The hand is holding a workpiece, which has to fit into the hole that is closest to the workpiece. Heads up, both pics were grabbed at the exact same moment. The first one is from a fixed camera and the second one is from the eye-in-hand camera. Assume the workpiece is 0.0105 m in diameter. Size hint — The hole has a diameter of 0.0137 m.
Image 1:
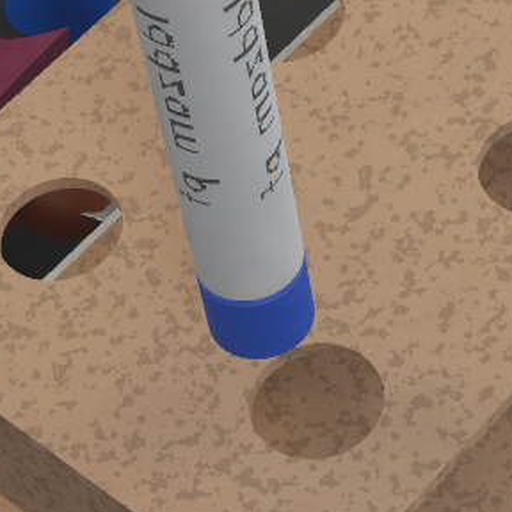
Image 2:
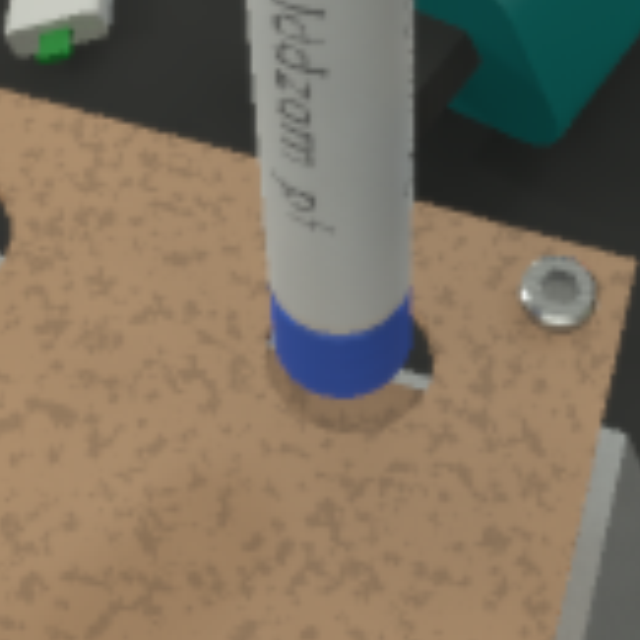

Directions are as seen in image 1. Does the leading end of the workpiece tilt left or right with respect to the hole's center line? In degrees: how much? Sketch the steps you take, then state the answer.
Leading end at (262, 321)
30 mm back along its center line: (219, 119)
If it were straight, that would be at (213, 129)
The difference has a component of 8.0 px right
At about 11.41 px/mm, that's 8.0 / 11.41 = 0.7 mm
Its tail end leans asin(0.7 / 30) = 1° that way, so its leading end points left
Final answer: 1 degree left
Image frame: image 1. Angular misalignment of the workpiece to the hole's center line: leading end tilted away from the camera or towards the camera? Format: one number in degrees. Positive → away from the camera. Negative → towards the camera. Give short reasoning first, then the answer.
If it were straight, the workpiece would be seen about 35° from end-on
It's seen about 37° from end-on
Its tail end leans 37 - 35 = 2° away from the camera, so its leading end points towards the camera
Final answer: -2
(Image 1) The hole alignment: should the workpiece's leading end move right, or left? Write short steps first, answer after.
Leading end at (262, 321), hole at (316, 400)
Gap along the axis ≈ 10.5 mm
Pushed straight in, it lands at (277, 380)
Its miss has a component of 33.1 px left
Scale that way ≈ 9.96 px/mm
Offset = 33.1 / 9.96 = 3.3 mm
Final answer: right
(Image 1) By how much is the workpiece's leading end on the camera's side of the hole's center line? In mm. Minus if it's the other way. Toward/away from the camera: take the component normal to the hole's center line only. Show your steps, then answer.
Image 1: leading end at (262, 321), hole at (316, 400)
Image 2: leading end at (342, 340), hole at (349, 352)
Let g be the gap along the axis, d the offset away from image 1's camera, and s the offset to the right in image 1
s ≈ -3.3 mm
In image 1 it looks 8.6 mm out along the axis: 0.55 g + 0.84 d + 0.01 s = 8.6
In image 2 it looks 0.9 mm out along the axis: 0.48 g - 0.56 d + 0.68 s = 0.9
Solving: g = 10.5 mm, d = 3.4 mm
Final answer: -3.4
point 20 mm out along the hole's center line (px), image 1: (289, 285)
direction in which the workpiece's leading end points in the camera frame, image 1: [0.10, 0.62, 0.78]
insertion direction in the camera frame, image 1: [0.12, 0.59, 0.80]
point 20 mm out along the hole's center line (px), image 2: (356, 217)
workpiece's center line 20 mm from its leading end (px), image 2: (337, 195)
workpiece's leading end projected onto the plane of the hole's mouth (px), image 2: (339, 407)
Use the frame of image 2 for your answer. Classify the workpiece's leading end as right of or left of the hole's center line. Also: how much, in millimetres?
0.6 mm left
